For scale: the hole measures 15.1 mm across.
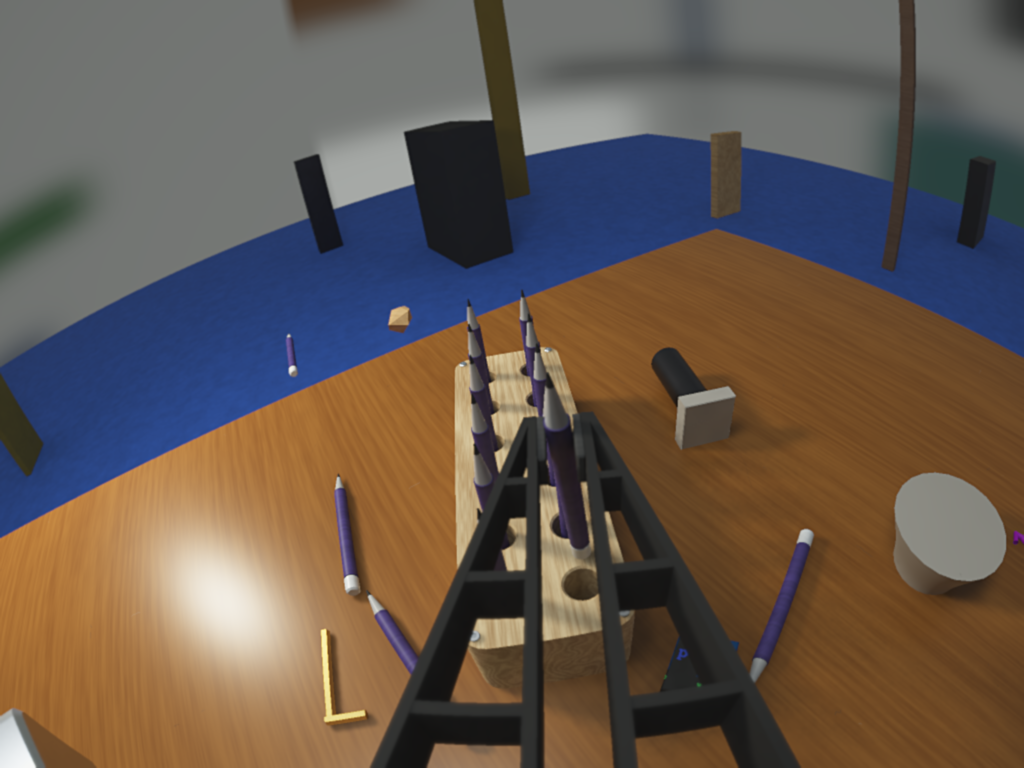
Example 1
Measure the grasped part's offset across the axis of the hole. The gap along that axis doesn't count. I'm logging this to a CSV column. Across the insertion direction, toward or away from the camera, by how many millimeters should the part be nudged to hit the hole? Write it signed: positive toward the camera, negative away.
14

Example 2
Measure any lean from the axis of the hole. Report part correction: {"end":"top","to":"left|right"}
{"end":"top","to":"right"}

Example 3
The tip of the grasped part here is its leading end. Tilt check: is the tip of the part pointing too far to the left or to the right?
right

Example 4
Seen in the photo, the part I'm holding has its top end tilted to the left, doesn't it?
Yes

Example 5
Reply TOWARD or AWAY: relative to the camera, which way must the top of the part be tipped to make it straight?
AWAY

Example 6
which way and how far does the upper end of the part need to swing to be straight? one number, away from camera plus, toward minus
+7°

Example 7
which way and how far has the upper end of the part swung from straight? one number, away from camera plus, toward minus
-7°
